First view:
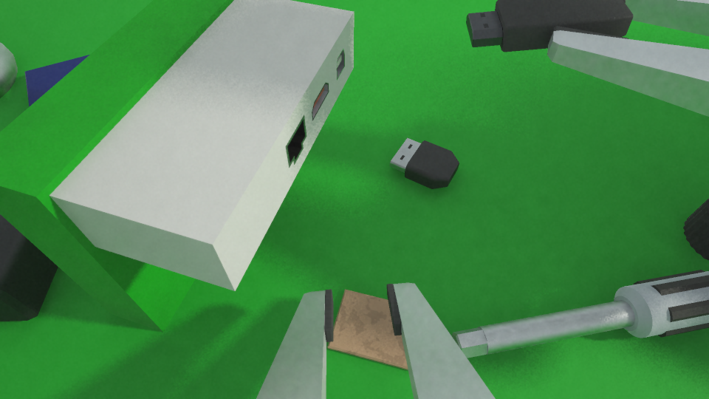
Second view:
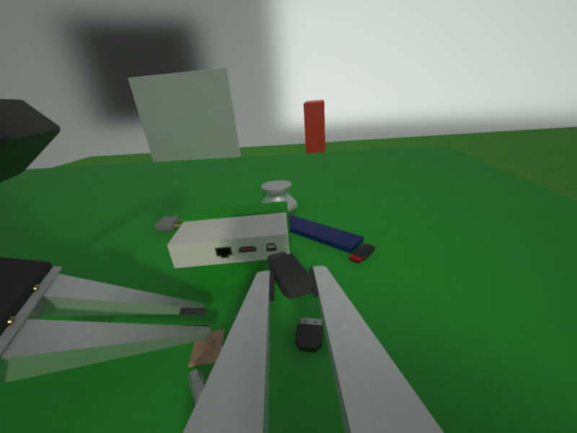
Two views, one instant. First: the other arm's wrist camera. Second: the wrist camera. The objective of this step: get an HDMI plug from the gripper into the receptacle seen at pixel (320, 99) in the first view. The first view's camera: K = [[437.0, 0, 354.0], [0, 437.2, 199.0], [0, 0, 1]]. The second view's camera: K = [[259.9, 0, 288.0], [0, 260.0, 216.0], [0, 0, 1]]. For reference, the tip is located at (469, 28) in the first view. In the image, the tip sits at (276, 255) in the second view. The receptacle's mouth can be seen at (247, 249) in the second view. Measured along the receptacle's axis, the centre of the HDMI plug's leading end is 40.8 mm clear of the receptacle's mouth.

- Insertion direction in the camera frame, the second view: [-0.05, -0.42, 0.90]
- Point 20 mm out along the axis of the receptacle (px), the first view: (379, 112)
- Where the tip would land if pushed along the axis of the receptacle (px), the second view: (276, 228)
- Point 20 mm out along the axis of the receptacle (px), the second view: (245, 263)
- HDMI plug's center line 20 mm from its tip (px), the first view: (535, 22)

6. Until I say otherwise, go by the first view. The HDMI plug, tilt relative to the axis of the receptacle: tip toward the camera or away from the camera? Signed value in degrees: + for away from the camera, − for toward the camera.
-10
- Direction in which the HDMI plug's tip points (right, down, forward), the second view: [-0.32, -0.27, 0.91]

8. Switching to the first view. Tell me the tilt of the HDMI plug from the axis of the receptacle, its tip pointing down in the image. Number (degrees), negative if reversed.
15
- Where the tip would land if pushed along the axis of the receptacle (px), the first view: (345, 6)
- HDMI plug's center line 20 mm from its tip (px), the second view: (286, 269)

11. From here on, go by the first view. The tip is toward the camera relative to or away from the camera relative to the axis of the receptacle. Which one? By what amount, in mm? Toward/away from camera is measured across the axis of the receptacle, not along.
11.1 mm away

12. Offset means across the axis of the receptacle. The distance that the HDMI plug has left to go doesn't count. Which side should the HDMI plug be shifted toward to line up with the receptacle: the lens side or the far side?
the lens side
